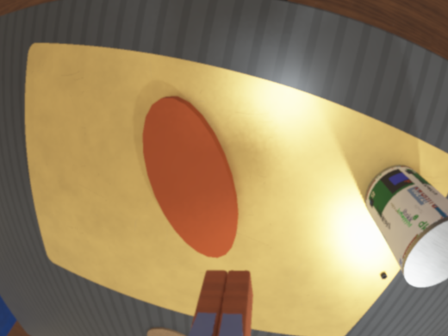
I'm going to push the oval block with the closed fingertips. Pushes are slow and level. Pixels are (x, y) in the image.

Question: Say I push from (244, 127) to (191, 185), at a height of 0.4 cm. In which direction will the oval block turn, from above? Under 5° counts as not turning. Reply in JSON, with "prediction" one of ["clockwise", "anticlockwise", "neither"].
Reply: {"prediction": "neither"}
